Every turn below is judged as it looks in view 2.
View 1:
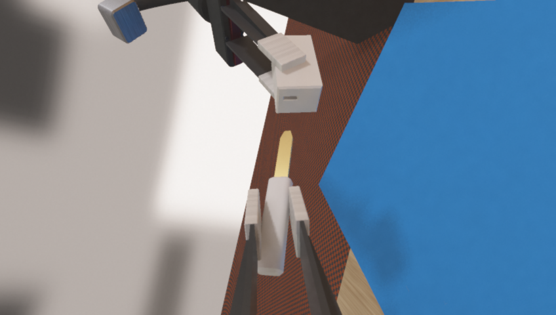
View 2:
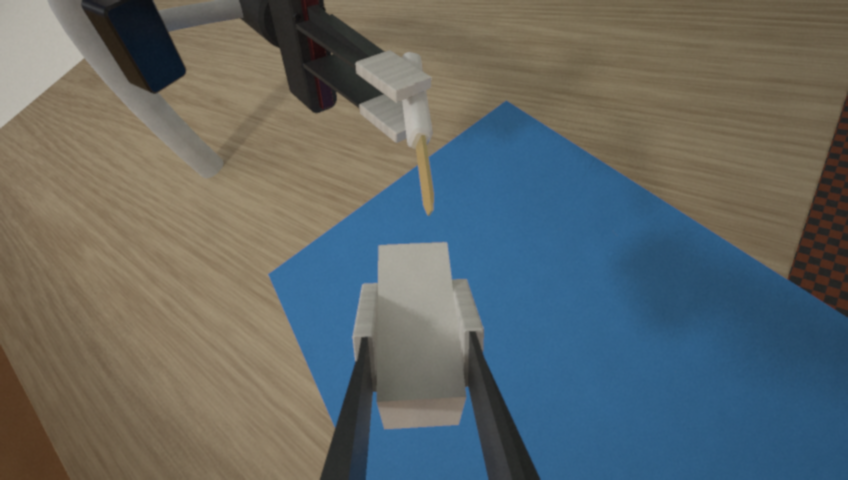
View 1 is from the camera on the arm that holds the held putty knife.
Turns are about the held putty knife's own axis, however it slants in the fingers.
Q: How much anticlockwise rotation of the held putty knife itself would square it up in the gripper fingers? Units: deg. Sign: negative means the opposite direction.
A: 15
